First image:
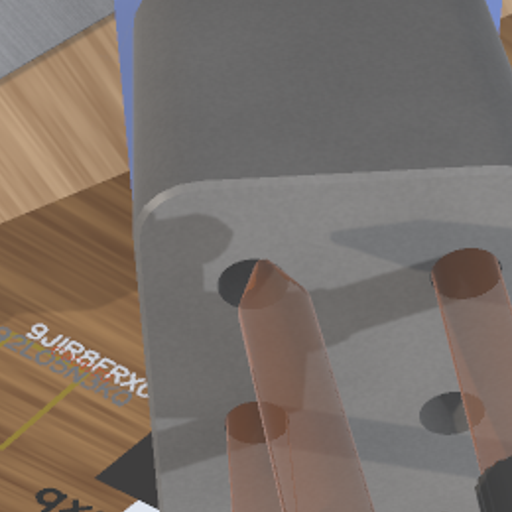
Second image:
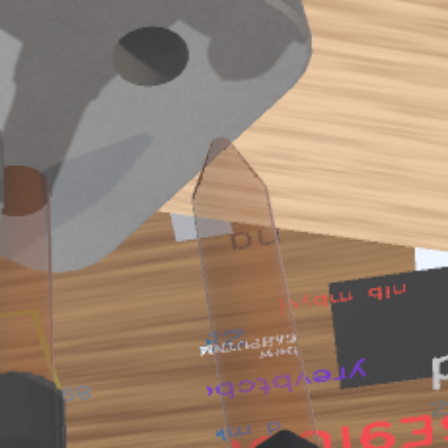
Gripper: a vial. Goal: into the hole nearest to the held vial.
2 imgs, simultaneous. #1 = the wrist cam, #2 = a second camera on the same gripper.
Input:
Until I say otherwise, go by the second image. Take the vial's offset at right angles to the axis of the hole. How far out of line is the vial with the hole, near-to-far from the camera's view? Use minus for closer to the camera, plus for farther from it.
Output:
+8.4 mm
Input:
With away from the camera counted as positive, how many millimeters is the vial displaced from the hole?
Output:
8.4 mm
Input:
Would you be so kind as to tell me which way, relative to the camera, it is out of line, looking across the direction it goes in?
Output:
Away from the camera
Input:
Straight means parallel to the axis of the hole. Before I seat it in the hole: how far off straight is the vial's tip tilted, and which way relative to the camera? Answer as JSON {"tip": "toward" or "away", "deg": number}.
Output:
{"tip": "toward", "deg": 7.7}
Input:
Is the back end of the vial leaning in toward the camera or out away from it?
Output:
away
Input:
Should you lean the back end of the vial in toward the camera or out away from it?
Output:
toward
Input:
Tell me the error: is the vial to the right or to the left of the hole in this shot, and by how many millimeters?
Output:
To the right, 6.7 millimeters
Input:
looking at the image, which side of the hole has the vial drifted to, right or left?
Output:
right
